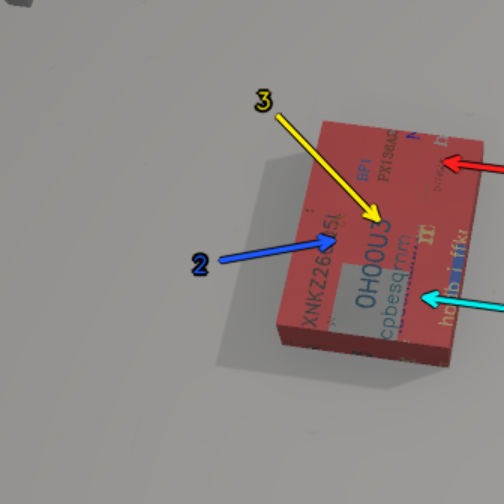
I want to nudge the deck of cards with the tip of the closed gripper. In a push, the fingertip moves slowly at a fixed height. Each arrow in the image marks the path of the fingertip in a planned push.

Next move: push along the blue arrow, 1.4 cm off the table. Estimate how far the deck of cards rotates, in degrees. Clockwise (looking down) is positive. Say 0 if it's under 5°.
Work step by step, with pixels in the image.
The push goes from (221, 260) to (332, 240).
In the image, it goes mostly right.
The center of mass is at (384, 241). Projected to the push's height, it's at (383, 235).
The push's line passes through the center of mass.
Pushing right, through the center of mass, slides it with almost no turn.
Answer: 0
